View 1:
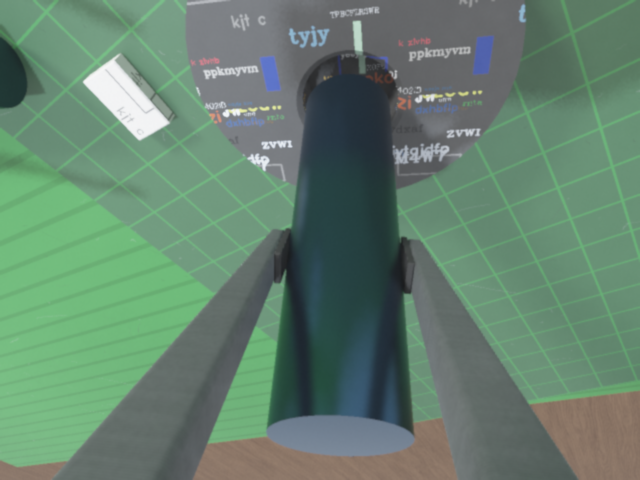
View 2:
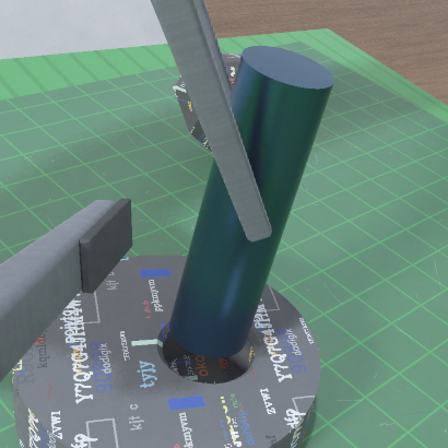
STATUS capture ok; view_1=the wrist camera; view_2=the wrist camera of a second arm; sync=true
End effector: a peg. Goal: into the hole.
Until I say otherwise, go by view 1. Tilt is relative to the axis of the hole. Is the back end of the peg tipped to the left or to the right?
right
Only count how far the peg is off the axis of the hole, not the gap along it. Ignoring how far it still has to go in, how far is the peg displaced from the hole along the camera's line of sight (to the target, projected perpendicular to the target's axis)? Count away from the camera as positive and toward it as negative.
-1.3 mm
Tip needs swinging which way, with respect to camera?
Away from the camera.
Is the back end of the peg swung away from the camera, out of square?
Yes
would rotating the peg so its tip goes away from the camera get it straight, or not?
yes
